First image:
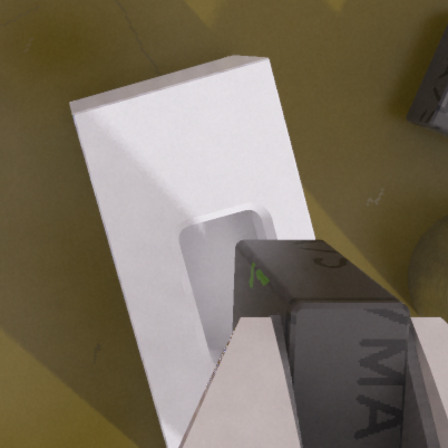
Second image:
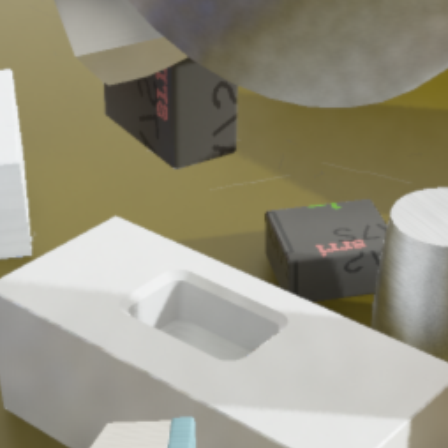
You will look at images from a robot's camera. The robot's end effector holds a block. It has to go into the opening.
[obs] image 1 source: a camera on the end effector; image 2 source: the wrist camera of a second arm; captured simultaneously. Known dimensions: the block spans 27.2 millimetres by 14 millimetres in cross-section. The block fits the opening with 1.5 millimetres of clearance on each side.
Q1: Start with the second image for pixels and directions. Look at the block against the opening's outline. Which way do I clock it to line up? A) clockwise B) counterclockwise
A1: B
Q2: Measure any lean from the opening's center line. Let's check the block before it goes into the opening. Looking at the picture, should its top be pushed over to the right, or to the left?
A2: Left
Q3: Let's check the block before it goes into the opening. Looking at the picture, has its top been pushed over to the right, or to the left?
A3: Right
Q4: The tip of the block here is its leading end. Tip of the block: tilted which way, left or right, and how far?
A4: 2° to the left
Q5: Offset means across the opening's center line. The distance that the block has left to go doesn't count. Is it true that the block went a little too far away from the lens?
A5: Yes
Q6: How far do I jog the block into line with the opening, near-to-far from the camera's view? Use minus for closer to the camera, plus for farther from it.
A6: -4 mm
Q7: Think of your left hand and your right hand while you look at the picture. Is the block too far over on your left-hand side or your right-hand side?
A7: It's too far over on the left-hand side.
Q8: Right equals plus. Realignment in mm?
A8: 5 mm
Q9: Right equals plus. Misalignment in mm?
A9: -5 mm
